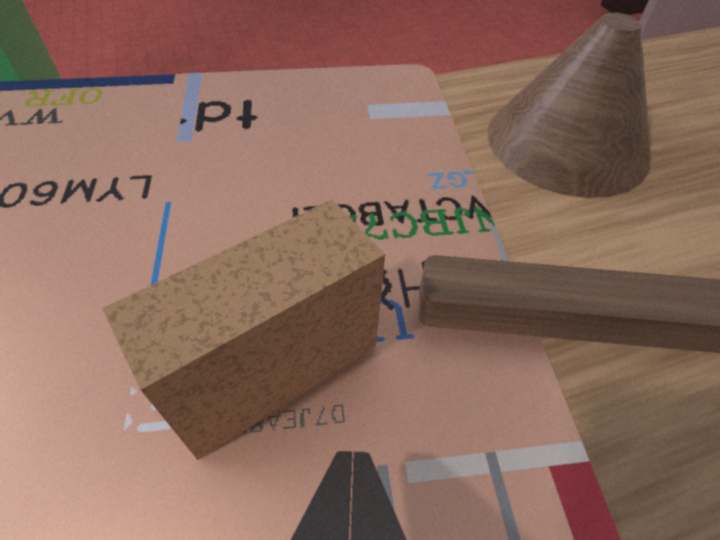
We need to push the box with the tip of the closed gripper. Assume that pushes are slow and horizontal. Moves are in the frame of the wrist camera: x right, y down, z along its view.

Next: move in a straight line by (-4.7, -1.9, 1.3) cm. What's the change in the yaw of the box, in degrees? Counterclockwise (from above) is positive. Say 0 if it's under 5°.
-19

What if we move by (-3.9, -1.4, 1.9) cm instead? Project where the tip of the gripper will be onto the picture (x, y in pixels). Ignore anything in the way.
(213, 382)

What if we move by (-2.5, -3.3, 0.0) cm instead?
(249, 319)

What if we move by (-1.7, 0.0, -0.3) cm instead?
(280, 462)

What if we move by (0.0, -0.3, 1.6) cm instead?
(353, 424)
